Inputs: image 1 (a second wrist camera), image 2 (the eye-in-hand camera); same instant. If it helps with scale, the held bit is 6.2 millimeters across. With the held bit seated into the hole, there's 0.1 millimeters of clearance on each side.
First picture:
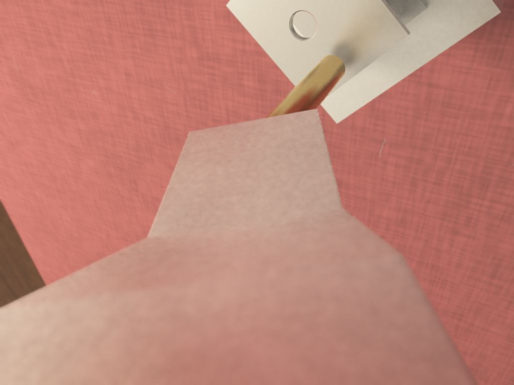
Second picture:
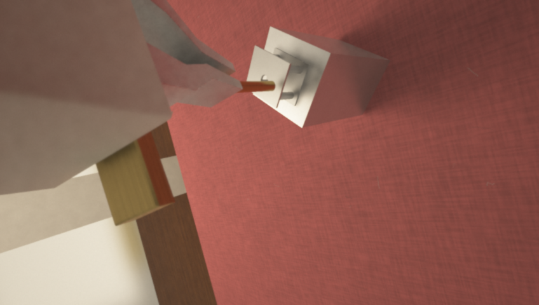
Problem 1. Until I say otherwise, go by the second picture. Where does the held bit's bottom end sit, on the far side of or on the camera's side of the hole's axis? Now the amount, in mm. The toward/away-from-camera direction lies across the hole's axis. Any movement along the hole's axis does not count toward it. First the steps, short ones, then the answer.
The second picture: leading end at (272, 86), hole at (264, 80)
The first picture: leading end at (332, 67), hole at (302, 25)
Let g be the gap along the axis, d the offset away from the second picture's camera, and s the offset downward in the second picture
s ≈ 3.6 mm
In the second picture it looks -5.1 mm out along the axis: 0.72 g + 0.69 d - 0.01 s = -5.1
In the first picture it looks 11.2 mm across the axis (down is positive): -0.88 d + 0.47 s = 11.2
Solving: g = 3.3 mm, d = -10.8 mm
Final answer: Camera's side, 10.8 mm
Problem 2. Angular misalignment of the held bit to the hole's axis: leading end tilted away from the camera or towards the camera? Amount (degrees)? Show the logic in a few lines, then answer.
If it were straight, the held bit would be seen about 44° from end-on
It's seen about 44° from end-on
Its tail end leans 44 - 44 = 0°
Final answer: 0 degrees
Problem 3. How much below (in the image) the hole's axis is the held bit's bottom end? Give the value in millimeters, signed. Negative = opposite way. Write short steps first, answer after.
Leading end at (272, 86), hole at (264, 80)
Gap along the axis ≈ 3.4 mm
Pushed straight in, it lands at (276, 85)
Its miss has a component of 5.9 px down in the image
Scale that way ≈ 1.62 px/mm
Offset = 5.9 / 1.62 = 3.6 mm
Final answer: 3.6
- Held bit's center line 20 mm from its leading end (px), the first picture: (297, 107)
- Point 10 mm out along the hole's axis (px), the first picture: (284, 41)
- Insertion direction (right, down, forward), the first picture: [0.46, -0.58, 0.67]
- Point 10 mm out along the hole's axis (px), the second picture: (252, 80)
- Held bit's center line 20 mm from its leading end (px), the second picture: (247, 86)
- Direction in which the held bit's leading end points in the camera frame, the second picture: [0.71, -0.20, 0.68]
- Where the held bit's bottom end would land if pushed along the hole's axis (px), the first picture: (337, 61)
